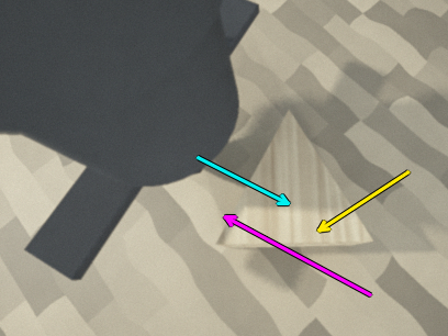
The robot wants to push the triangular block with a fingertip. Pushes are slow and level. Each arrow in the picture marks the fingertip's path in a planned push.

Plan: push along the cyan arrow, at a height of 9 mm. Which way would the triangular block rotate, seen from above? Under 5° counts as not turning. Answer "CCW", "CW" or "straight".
straight
